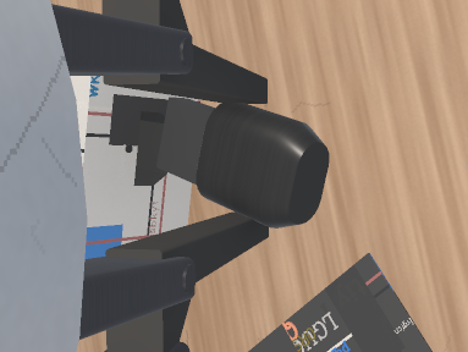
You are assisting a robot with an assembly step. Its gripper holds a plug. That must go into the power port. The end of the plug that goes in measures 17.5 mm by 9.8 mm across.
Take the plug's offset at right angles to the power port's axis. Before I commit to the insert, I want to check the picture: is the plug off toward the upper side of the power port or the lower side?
It's off toward the upper side in the picture.
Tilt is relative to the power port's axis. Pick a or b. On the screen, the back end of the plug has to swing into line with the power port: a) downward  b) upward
b
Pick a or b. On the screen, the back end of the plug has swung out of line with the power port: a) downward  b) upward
a
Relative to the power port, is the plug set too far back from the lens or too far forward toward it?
Too far back from the lens, 2.0 mm.
